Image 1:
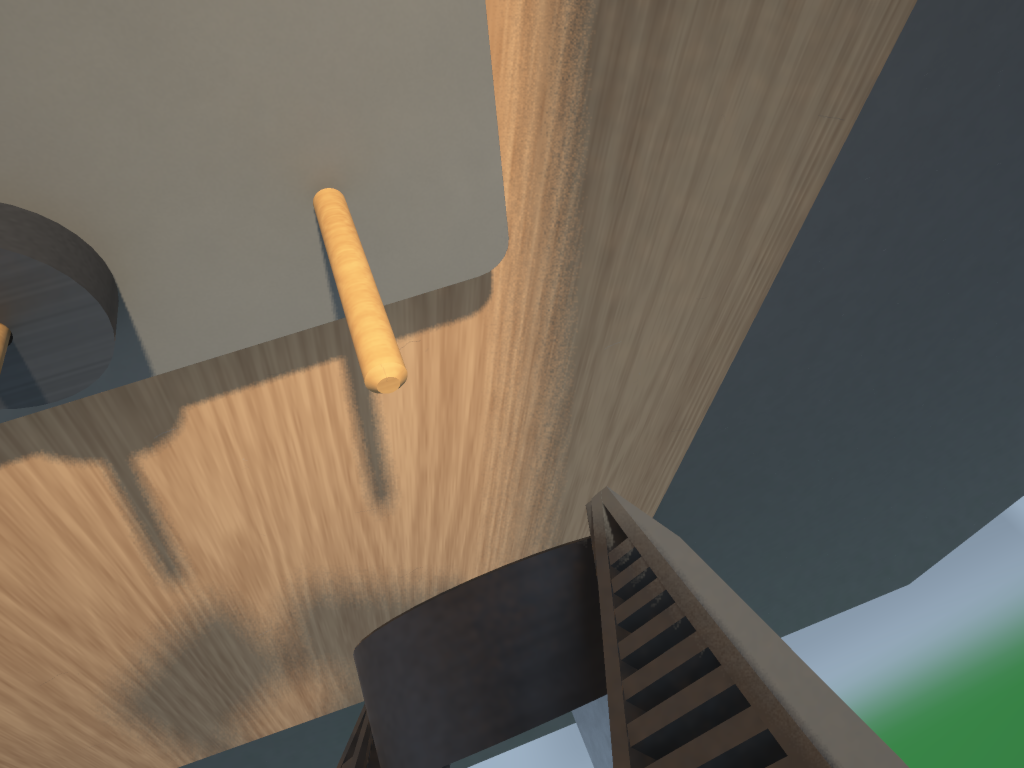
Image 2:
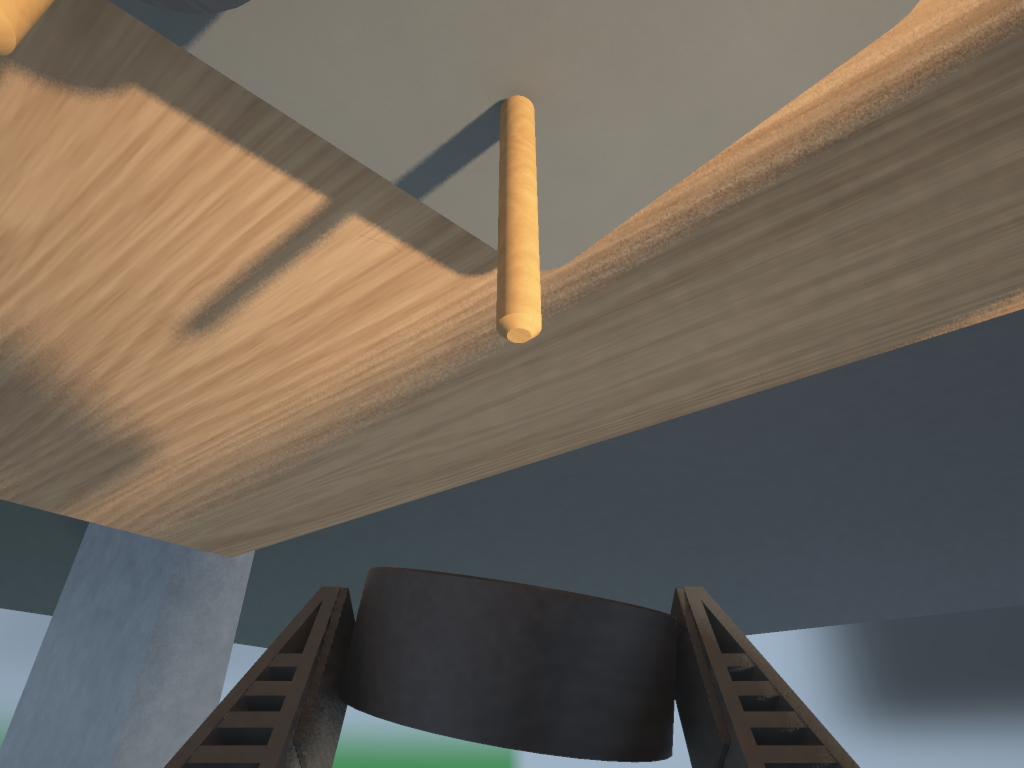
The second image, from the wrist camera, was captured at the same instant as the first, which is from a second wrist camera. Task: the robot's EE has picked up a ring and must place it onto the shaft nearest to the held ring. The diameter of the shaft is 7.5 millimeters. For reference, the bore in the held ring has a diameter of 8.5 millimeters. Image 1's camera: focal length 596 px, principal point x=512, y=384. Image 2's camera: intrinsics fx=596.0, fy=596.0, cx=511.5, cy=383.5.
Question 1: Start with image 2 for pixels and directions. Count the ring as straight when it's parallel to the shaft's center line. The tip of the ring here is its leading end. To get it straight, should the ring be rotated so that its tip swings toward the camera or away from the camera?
Away from the camera

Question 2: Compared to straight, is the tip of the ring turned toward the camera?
Yes

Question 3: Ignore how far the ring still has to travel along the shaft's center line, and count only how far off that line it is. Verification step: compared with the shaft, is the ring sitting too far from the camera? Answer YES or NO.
YES

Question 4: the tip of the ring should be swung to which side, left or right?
left
